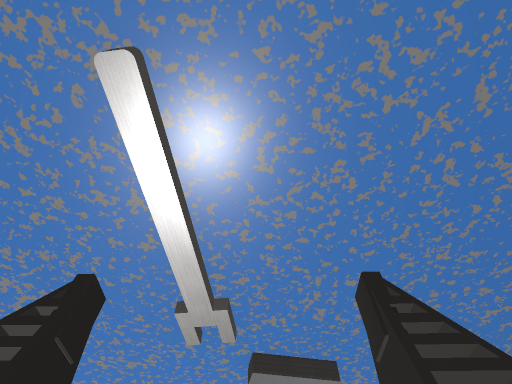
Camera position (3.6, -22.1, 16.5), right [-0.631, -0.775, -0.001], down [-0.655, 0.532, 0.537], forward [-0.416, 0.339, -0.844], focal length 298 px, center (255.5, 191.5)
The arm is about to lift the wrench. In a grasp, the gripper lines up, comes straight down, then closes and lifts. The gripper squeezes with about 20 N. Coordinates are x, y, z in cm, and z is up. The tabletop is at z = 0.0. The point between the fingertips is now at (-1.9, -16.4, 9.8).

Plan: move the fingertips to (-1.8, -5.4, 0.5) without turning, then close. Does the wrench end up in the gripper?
No
